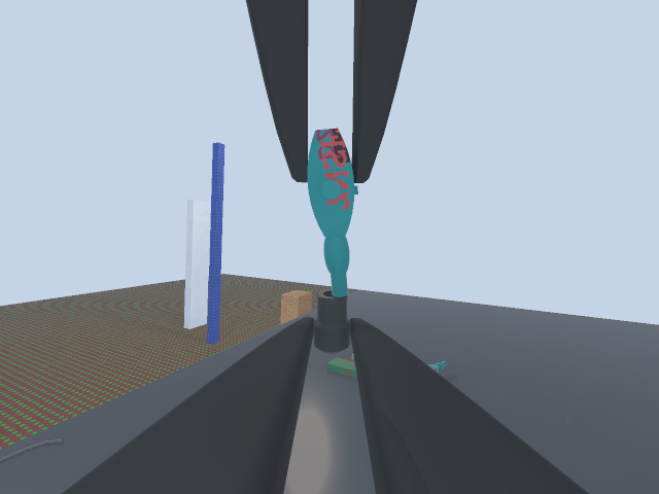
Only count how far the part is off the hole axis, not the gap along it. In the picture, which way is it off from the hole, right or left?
right
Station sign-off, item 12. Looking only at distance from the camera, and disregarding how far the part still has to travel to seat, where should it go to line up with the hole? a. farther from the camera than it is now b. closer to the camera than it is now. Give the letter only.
a
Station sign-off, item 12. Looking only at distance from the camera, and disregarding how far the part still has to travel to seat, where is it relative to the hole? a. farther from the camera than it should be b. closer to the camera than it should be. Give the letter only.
b
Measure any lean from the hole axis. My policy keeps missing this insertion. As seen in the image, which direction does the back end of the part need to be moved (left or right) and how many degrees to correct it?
Right, 5.4 degrees
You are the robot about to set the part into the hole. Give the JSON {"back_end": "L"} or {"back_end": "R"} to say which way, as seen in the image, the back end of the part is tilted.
{"back_end": "L"}
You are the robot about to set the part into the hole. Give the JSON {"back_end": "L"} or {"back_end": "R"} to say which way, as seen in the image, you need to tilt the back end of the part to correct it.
{"back_end": "R"}
